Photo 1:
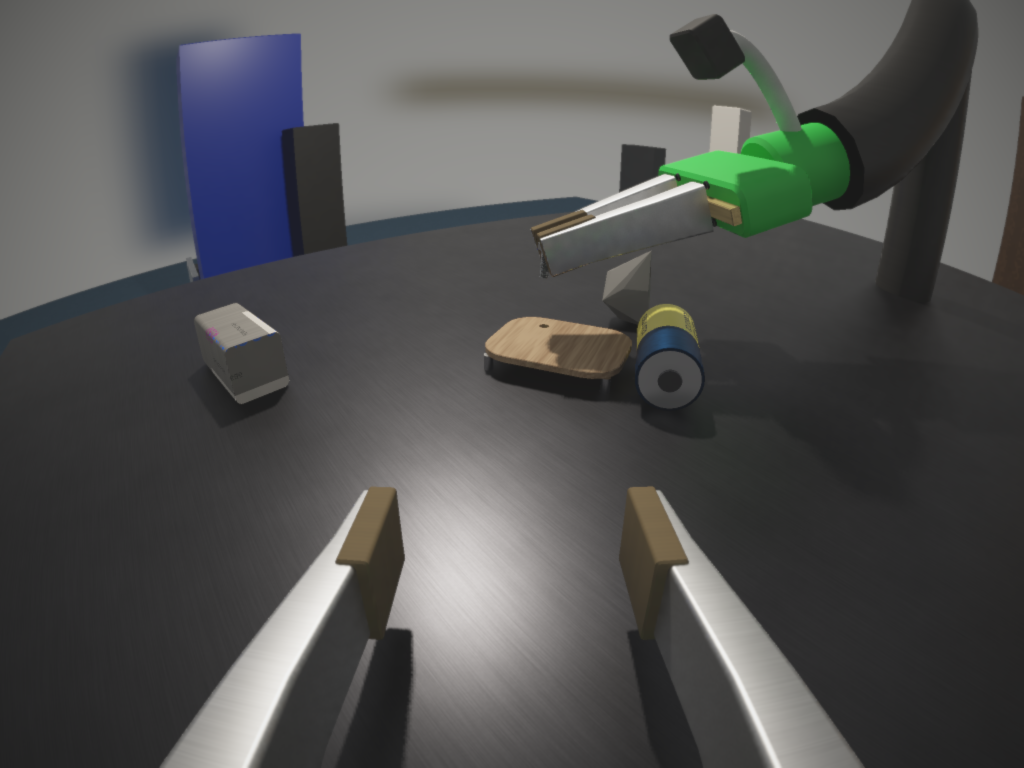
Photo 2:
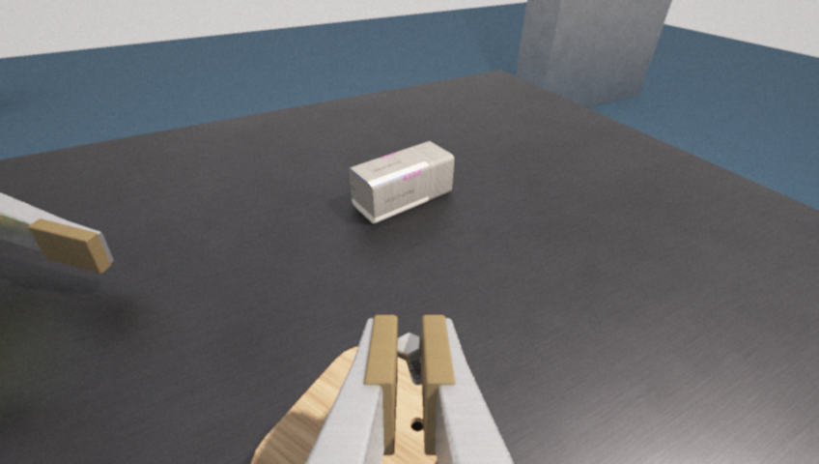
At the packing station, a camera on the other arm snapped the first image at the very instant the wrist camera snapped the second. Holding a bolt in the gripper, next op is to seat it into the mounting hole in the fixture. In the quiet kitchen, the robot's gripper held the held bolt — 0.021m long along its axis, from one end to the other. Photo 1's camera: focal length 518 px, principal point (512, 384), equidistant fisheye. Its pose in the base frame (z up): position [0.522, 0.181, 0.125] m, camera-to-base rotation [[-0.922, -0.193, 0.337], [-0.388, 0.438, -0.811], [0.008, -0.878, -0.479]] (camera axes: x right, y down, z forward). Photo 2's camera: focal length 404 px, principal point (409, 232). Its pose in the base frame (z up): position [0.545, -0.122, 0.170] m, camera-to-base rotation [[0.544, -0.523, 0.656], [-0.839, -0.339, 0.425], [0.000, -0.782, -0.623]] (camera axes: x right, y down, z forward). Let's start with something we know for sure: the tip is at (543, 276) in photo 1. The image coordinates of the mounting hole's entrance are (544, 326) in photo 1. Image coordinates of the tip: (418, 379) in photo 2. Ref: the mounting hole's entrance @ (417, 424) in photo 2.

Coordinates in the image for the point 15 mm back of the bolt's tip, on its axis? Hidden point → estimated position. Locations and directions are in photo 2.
(411, 354)
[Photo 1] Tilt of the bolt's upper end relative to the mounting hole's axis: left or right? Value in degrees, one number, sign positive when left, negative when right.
-3
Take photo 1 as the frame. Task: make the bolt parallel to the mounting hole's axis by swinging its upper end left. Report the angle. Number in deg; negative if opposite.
3
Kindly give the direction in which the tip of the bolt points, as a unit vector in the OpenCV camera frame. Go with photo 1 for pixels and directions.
[-0.04, 0.79, 0.61]
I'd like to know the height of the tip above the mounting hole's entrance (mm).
29.8
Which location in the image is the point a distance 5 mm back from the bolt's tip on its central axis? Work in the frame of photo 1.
(544, 268)
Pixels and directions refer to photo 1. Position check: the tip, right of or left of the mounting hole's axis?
Left
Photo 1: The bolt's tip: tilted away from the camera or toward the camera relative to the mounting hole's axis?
Away
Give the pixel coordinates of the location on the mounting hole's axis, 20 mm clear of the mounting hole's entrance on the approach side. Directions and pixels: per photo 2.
(418, 397)
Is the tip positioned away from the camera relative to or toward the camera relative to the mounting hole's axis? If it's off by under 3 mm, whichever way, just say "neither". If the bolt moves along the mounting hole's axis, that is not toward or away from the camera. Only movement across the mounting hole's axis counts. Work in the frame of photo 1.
neither
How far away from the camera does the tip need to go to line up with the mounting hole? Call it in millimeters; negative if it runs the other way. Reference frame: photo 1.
0.3
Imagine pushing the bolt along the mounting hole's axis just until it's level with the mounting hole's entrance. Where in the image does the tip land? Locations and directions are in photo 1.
(542, 326)
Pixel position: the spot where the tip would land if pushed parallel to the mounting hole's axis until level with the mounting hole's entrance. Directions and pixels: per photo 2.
(417, 421)
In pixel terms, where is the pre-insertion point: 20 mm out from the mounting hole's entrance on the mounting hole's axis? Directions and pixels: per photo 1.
(545, 293)
